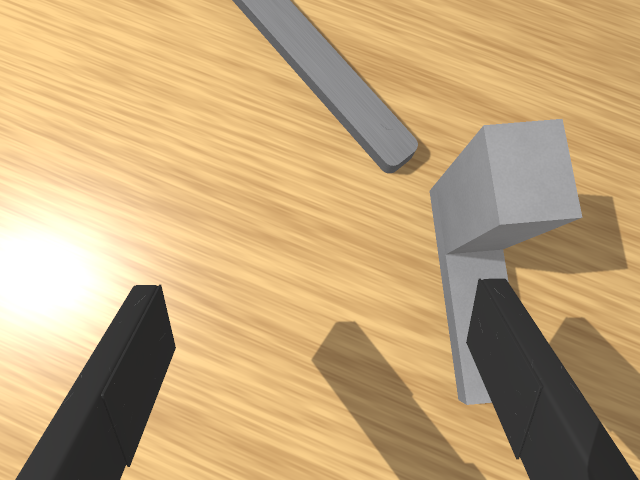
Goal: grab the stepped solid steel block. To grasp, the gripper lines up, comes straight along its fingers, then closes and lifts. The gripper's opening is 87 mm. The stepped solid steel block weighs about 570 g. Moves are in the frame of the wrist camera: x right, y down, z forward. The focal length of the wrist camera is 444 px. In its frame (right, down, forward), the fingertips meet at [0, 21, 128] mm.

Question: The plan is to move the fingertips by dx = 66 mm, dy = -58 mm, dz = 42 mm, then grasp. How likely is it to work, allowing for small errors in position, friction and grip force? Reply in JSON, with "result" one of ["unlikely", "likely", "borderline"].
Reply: {"result": "likely"}
